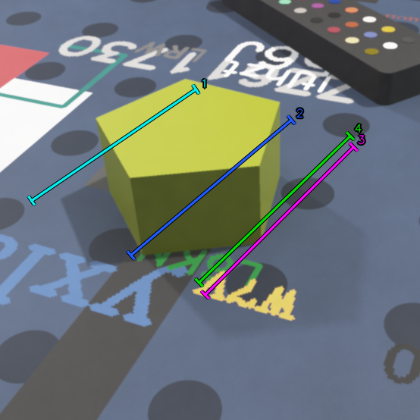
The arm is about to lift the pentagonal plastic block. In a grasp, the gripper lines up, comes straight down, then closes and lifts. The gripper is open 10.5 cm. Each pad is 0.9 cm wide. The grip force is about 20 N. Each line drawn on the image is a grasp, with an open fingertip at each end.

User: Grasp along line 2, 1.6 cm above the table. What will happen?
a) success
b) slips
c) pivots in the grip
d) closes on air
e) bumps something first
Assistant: a
